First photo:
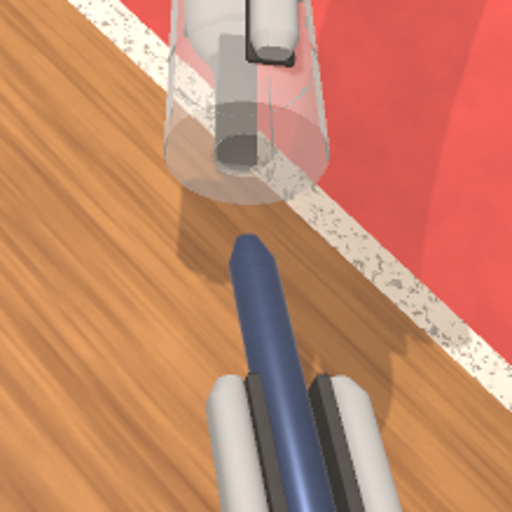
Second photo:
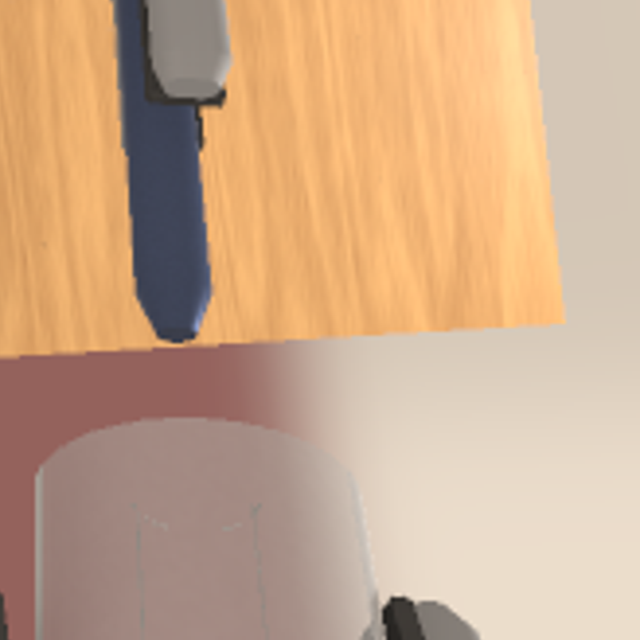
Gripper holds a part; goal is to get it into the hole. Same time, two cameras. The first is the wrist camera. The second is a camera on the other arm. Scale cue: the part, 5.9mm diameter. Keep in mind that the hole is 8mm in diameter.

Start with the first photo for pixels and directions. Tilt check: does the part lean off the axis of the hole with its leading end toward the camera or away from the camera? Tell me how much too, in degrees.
toward, 4°
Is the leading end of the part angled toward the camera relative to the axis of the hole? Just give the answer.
yes
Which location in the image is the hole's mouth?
[244, 156]
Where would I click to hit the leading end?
[246, 240]
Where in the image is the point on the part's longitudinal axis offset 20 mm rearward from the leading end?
[280, 395]
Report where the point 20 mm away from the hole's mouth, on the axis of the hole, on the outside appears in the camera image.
[248, 280]
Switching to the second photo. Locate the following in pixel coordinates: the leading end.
[176, 334]
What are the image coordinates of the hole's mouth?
[193, 499]
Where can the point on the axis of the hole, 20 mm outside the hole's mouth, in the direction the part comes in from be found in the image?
[175, 270]
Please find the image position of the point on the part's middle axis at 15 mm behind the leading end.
[163, 168]
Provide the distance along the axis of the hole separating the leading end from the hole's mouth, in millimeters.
13.8 mm
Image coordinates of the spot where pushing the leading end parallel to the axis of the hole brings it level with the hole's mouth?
[189, 498]
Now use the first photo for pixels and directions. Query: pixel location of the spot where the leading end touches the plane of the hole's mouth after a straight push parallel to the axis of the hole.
[244, 157]
